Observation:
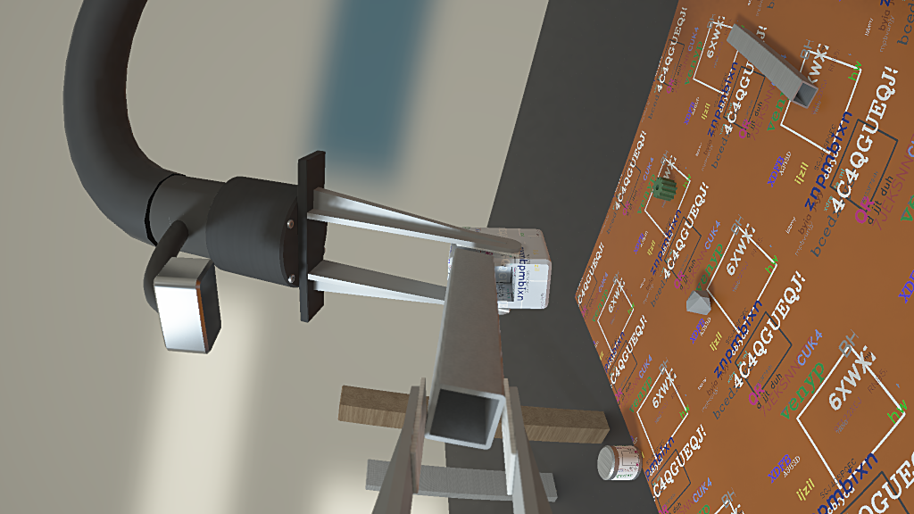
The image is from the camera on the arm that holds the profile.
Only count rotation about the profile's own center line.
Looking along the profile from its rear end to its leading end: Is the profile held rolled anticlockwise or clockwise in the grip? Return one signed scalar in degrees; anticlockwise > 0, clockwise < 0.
-12
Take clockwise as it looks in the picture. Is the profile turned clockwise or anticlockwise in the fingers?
Clockwise
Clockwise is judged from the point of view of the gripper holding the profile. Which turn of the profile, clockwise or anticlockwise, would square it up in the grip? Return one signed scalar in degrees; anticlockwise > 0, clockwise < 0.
+12
